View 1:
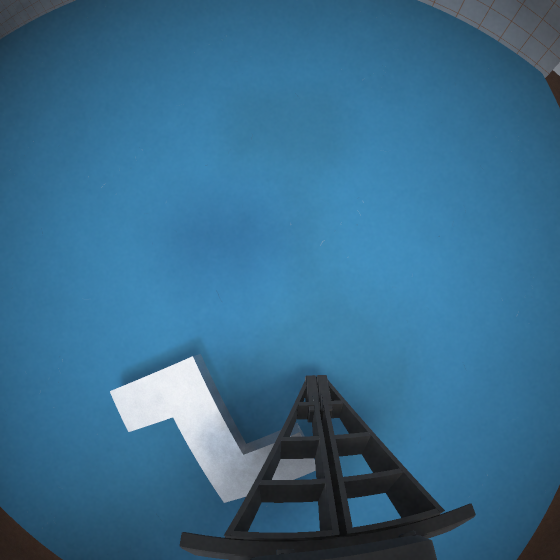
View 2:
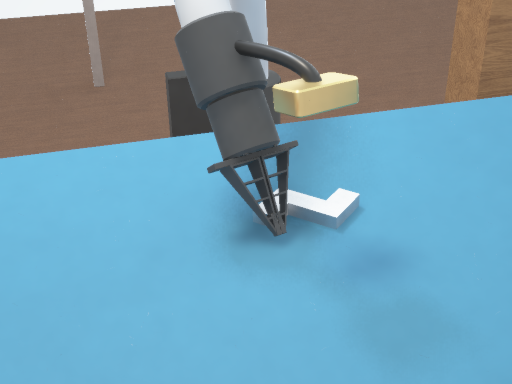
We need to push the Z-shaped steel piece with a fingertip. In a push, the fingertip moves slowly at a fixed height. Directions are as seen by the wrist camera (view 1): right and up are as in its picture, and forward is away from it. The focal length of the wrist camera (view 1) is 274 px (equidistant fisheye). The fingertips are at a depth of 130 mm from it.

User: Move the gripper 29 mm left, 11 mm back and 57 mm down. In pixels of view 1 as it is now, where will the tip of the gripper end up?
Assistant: (258, 480)

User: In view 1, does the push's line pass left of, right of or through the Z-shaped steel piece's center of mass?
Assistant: Right of it

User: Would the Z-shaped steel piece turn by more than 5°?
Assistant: Yes

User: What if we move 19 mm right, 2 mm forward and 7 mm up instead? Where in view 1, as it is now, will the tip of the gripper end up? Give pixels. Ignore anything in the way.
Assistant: (350, 365)

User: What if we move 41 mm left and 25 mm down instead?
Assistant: (235, 423)
